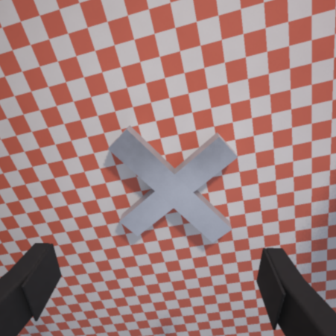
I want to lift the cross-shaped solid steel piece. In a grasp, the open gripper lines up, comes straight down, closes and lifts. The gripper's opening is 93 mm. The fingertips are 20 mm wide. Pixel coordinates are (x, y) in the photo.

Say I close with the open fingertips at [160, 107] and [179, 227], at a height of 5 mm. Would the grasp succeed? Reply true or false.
true
